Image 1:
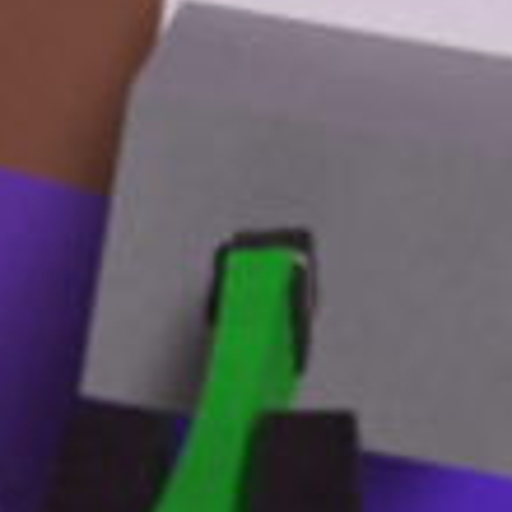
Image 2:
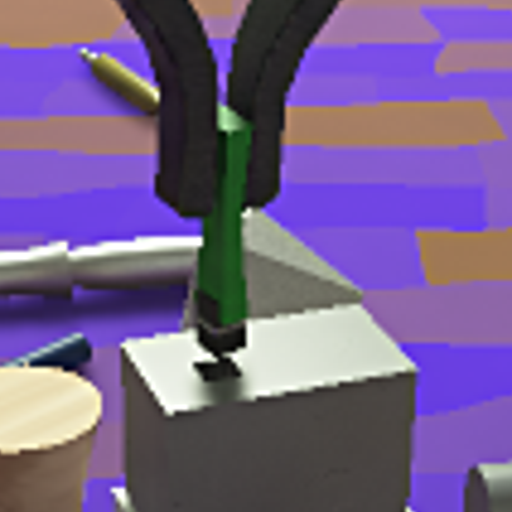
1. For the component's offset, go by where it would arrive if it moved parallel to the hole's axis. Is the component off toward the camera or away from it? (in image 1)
toward

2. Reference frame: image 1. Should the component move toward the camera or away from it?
away

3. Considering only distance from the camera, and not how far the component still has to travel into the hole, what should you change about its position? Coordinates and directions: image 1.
Move it farther from the camera

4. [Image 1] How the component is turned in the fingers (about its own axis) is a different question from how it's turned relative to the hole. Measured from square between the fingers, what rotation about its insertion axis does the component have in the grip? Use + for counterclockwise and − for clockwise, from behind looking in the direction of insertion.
5°

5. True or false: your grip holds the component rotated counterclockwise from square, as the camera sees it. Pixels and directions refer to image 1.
True

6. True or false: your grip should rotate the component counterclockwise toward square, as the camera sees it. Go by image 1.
False

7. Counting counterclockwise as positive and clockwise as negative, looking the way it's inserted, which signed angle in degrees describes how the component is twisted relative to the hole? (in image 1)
14°

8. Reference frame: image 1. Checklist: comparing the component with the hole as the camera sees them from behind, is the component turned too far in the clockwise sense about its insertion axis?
No

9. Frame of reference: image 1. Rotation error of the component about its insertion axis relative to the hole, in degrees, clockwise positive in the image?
-14

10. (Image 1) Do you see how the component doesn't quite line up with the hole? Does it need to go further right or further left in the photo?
It needs to go further left.

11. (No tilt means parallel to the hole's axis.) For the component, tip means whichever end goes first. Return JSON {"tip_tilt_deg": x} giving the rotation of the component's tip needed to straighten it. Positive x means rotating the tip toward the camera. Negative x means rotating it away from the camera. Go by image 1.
{"tip_tilt_deg": -4}
